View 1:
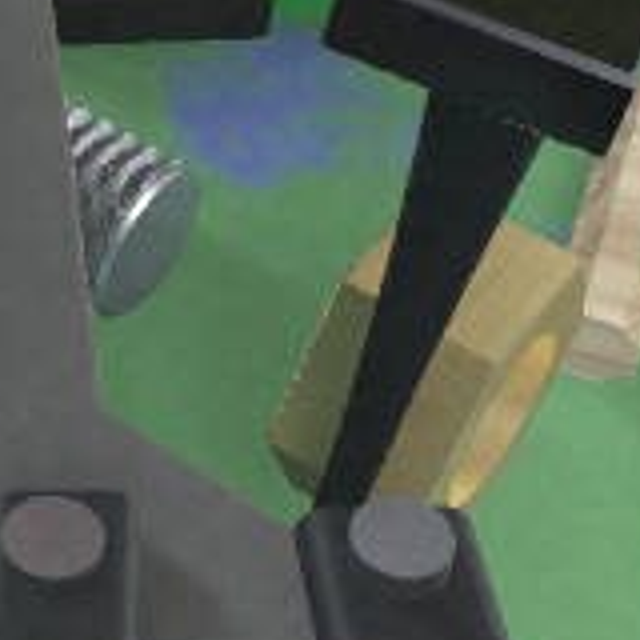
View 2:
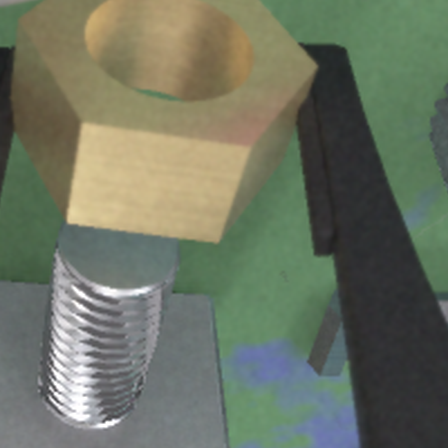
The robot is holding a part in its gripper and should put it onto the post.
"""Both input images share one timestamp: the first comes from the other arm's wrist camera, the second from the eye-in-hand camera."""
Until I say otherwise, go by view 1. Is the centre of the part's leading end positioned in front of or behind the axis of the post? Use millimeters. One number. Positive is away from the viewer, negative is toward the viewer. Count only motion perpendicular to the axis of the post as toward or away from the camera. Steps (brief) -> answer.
View 1: leading end at [359, 337], post at [153, 245]
View 2: leading end at [147, 141], post at [119, 242]
Let g be the gap along the axis, d the offset away from view 1's camera, and s the offset downward in view 1
s ≈ -2.6 mm
In view 1 it looks 23.6 mm out along the axis: 0.94 g + 0.35 d = 23.6
In view 2 it looks 0.7 mm across the axis (right is positive): -0.75 d + 0.66 s = 0.7
Solving: g = 26.3 mm, d = -3.2 mm
Final answer: -3.2
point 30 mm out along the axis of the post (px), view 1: [383, 378]
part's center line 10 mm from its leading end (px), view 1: [443, 384]
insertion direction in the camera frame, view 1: [-0.78, -0.45, 0.43]
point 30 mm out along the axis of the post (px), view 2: [151, 100]
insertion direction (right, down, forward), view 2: [-0.23, 0.74, 0.63]
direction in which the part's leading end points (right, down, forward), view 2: [-0.23, 0.74, 0.63]
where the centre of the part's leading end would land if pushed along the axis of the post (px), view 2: [119, 263]
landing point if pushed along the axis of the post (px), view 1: [156, 220]
